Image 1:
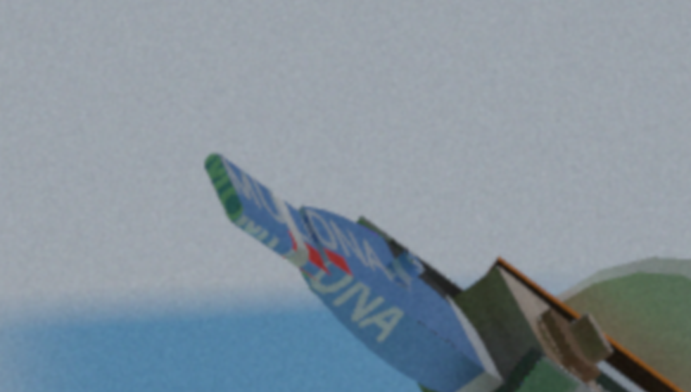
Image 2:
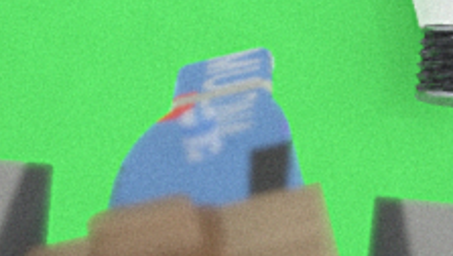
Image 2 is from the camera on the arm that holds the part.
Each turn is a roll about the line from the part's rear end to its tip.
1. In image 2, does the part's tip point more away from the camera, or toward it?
Away
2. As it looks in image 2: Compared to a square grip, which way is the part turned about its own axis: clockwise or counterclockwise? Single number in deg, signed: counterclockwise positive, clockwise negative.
20
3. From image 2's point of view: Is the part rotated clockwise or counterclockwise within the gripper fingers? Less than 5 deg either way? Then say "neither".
Counterclockwise
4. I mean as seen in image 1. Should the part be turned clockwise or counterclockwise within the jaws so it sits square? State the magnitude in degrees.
20 deg counterclockwise
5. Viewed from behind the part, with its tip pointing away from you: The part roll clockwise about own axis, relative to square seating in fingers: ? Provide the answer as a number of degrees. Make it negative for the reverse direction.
-20
